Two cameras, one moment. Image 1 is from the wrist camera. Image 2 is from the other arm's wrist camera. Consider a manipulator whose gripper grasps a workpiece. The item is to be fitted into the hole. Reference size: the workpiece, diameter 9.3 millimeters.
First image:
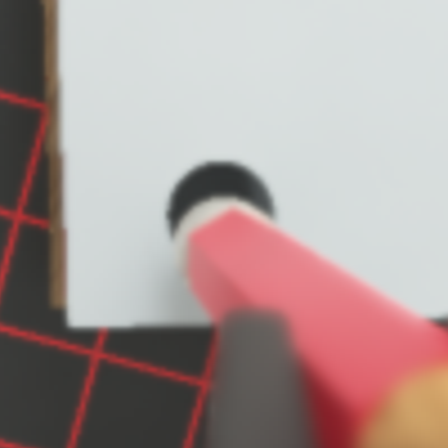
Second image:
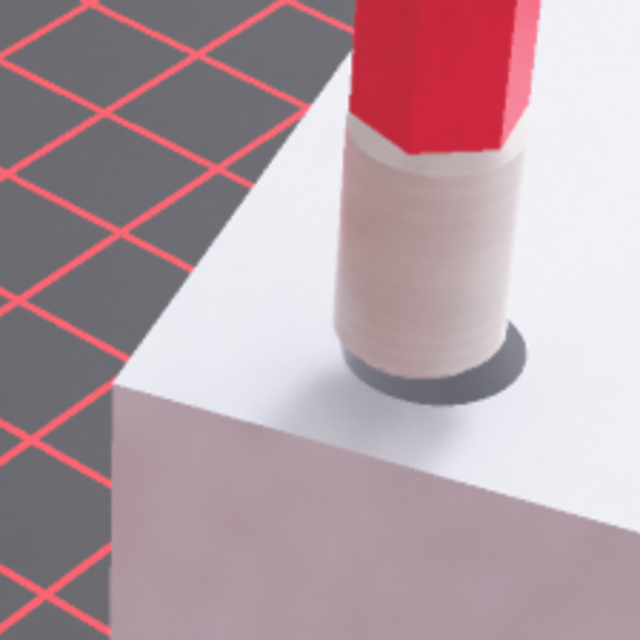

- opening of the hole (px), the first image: (220, 214)
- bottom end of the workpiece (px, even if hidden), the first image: (222, 248)
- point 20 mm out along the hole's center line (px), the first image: (238, 227)
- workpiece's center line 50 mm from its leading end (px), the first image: (274, 295)
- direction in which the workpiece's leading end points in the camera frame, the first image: [0.00, -0.04, 1.00]
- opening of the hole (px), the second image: (433, 347)
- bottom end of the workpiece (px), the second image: (417, 337)
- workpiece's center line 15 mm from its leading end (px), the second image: (440, 93)
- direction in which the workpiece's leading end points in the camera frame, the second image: [-0.05, 0.71, 0.70]
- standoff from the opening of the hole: 2.7 mm
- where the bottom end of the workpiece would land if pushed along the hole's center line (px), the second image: (414, 377)
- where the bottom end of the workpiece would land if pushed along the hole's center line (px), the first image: (220, 246)

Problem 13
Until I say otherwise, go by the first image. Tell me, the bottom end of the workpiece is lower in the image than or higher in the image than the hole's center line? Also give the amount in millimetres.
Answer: lower, 3.0 mm

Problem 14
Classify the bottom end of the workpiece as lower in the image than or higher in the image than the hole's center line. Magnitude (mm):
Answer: lower, 3.0 mm
